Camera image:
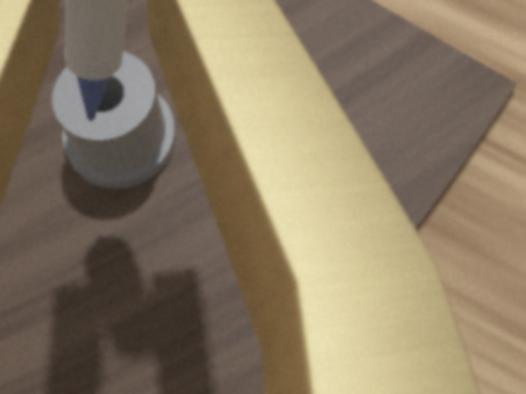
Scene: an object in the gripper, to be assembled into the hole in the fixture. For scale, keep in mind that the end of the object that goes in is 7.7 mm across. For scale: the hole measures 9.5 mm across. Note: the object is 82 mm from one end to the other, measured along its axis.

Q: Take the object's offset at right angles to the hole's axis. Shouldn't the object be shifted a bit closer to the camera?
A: No

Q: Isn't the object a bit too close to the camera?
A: Yes

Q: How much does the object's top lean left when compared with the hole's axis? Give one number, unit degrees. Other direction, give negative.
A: -15

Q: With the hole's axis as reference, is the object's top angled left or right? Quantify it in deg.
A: right, 15 degrees

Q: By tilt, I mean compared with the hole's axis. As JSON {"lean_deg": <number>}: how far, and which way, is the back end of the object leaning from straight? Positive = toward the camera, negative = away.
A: {"lean_deg": -4}

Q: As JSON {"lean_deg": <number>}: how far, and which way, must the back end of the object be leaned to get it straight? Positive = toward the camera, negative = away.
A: {"lean_deg": 4}

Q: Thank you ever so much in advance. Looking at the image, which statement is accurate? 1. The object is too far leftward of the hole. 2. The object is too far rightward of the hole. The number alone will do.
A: 1

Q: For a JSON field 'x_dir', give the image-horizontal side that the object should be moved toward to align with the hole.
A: right
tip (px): [90, 118]
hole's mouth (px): [103, 93]
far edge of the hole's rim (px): [96, 76]
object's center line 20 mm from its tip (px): [93, 54]
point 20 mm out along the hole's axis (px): [84, 46]
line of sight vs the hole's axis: 31 degrees
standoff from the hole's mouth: 10.2 mm
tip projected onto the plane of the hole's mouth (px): [100, 139]
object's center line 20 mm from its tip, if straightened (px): [69, 69]
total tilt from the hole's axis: 15 degrees
